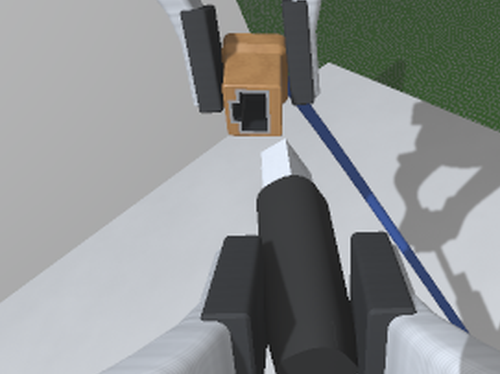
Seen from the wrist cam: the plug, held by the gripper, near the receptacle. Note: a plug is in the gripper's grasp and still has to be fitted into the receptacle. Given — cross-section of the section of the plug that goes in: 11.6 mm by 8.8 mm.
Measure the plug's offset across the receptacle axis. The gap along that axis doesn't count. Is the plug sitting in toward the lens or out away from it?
in
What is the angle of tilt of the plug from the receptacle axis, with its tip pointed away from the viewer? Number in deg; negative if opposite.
+5
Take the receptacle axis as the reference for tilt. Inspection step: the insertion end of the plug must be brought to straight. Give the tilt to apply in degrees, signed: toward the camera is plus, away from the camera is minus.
5°
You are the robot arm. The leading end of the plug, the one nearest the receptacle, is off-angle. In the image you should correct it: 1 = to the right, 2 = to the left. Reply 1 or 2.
1
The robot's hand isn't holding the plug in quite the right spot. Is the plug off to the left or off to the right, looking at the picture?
It's off to the right.
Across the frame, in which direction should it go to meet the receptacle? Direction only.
left
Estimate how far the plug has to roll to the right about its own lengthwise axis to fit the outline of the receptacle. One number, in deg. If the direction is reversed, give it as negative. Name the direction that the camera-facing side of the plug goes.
+32
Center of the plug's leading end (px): [286, 162]
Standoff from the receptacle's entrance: 27.5 mm
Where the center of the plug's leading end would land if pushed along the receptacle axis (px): [286, 93]
